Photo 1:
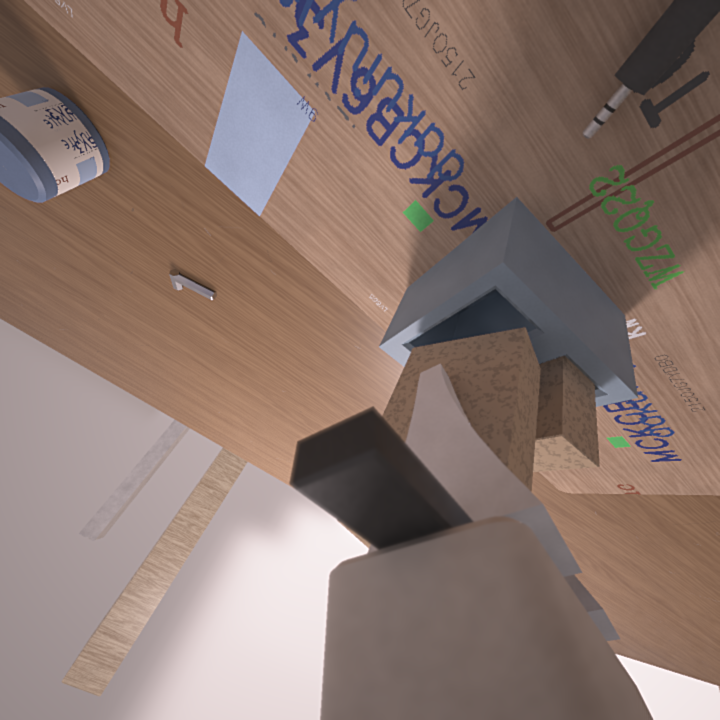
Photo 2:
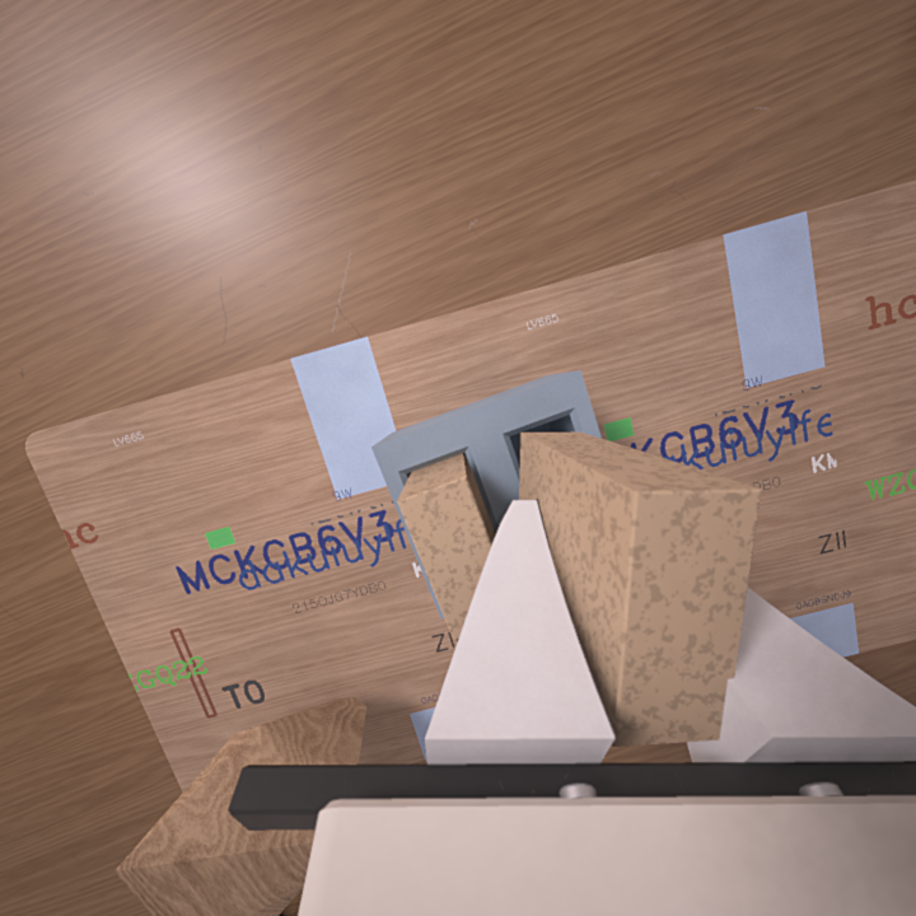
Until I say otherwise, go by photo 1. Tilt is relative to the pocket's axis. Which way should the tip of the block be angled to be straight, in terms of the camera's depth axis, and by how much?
Toward the camera, 4°

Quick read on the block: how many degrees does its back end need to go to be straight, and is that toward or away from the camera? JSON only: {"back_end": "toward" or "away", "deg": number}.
{"back_end": "away", "deg": 4}

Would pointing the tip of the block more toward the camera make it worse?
No

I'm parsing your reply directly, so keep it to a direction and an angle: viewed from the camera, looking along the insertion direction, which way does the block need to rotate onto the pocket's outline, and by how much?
counterclockwise 20°

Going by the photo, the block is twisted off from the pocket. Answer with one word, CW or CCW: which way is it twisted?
CW

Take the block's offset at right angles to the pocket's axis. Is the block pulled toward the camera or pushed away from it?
pushed

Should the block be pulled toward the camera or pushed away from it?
pulled

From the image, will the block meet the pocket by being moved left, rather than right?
Yes

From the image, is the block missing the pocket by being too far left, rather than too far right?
No
